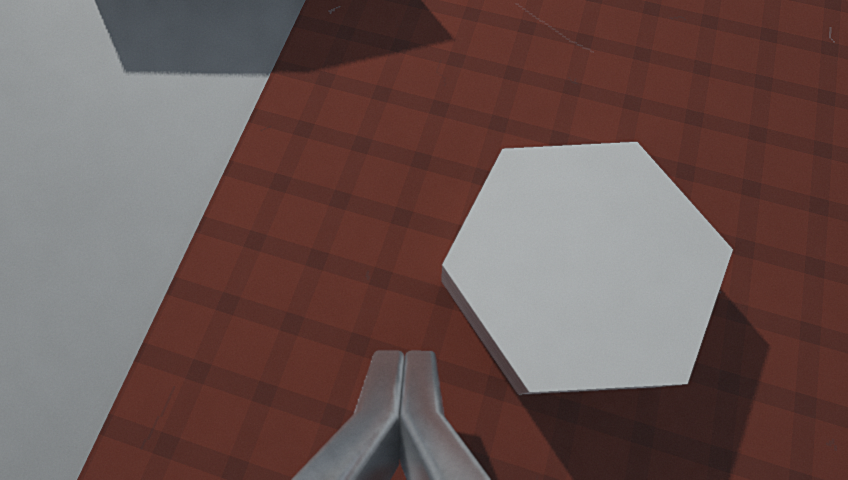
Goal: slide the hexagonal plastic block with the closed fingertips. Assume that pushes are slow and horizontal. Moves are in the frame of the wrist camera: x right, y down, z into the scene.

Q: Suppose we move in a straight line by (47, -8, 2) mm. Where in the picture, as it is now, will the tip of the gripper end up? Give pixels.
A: (568, 350)

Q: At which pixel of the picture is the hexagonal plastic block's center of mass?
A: (578, 266)

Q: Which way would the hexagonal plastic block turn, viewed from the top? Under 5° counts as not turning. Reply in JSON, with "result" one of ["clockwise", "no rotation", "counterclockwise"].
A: {"result": "counterclockwise"}

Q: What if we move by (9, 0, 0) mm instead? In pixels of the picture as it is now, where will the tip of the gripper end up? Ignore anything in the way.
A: (436, 377)

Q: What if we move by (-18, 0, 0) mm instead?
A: (342, 377)

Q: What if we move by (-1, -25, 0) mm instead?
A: (400, 292)
